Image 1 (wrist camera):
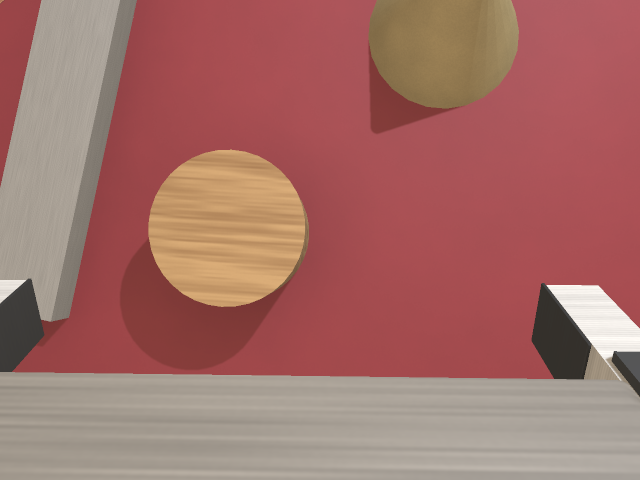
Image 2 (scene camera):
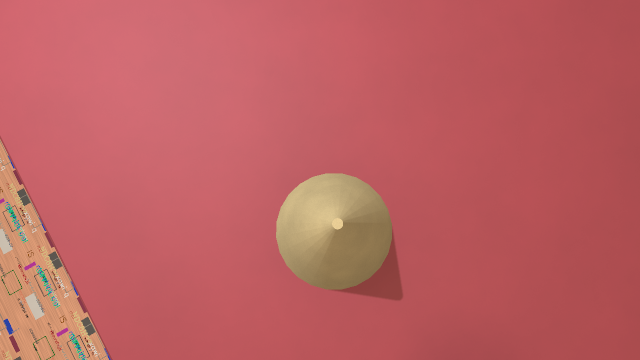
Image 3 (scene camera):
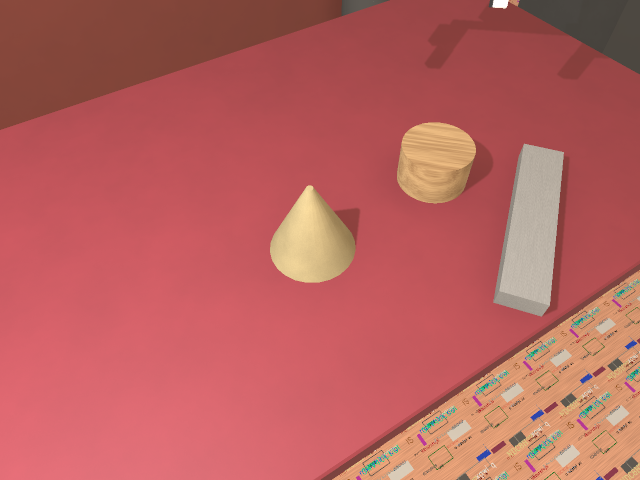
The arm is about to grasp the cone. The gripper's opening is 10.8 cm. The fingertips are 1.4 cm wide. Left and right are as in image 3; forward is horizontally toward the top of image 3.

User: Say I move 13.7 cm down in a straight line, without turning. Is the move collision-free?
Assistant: No.
